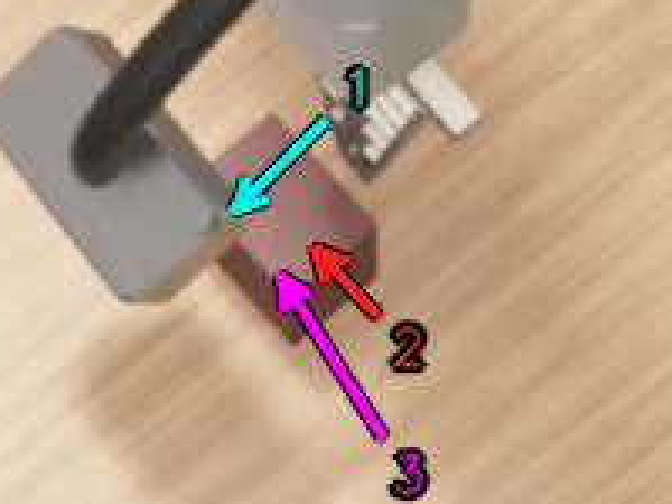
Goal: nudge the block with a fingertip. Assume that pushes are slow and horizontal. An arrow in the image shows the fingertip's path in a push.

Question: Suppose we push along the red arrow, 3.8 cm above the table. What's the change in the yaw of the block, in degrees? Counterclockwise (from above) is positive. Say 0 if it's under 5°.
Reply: 0
